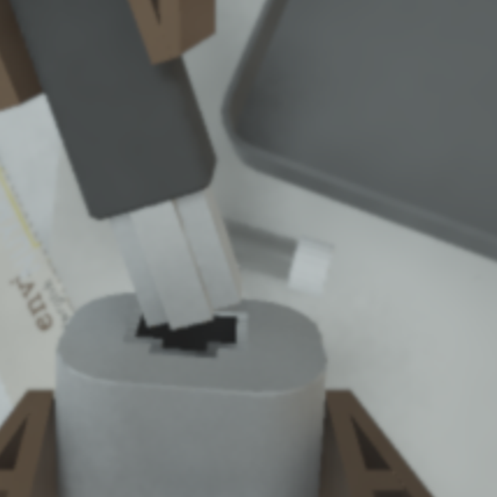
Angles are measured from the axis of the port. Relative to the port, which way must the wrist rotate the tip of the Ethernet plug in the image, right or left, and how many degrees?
Left, 20 degrees
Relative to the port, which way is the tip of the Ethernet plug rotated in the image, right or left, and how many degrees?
Right, 20 degrees
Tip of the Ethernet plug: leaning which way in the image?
Right
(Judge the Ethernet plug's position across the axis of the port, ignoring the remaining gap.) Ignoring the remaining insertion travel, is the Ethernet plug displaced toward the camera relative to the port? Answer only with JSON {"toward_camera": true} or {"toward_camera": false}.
{"toward_camera": false}
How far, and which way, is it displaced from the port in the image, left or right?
1.0 mm right
